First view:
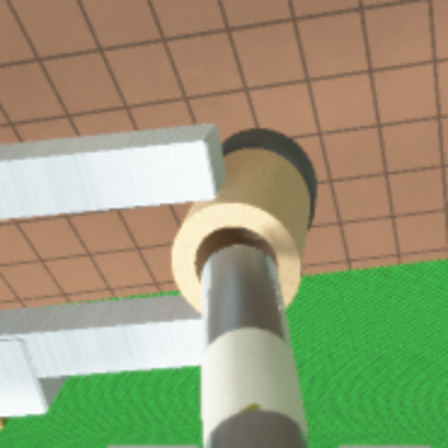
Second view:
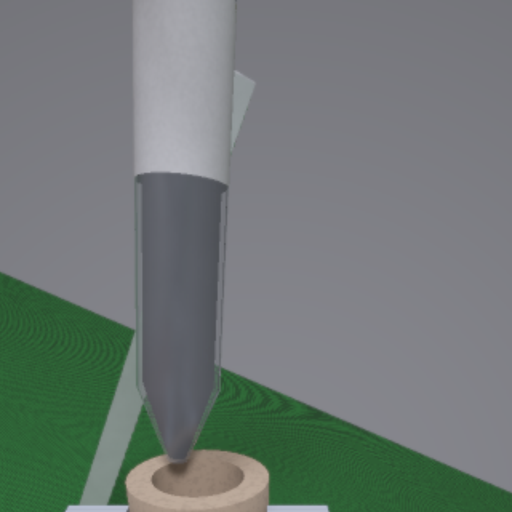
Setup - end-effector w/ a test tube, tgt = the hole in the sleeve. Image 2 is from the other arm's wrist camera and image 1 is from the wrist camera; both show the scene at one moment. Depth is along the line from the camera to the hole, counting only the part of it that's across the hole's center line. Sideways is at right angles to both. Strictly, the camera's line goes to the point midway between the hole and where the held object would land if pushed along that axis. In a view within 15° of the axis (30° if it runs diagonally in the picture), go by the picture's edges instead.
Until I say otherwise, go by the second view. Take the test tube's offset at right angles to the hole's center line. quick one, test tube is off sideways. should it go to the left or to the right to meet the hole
to the right
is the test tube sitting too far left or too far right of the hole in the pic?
too far left
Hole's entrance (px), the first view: (236, 267)
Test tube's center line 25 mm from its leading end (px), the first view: (242, 299)
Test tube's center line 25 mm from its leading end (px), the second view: (179, 346)
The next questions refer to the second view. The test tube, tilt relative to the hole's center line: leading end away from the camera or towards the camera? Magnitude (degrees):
8° towards
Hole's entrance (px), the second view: (198, 476)
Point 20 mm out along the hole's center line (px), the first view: (226, 299)
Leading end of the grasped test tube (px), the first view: (237, 253)
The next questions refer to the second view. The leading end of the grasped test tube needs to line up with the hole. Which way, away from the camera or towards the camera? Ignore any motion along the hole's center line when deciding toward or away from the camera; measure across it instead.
Towards
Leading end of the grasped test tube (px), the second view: (177, 460)
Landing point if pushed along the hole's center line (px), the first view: (239, 248)
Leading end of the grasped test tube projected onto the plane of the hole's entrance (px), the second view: (178, 473)
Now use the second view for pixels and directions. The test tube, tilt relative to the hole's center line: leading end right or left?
Left
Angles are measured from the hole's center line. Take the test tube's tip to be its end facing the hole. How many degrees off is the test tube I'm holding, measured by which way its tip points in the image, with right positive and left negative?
-5°
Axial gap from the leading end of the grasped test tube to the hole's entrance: 3.2 mm
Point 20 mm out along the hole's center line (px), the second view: (193, 390)
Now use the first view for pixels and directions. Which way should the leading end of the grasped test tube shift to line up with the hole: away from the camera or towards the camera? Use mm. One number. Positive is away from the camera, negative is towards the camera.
+5.0
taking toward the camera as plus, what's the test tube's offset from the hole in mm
+5.0 mm
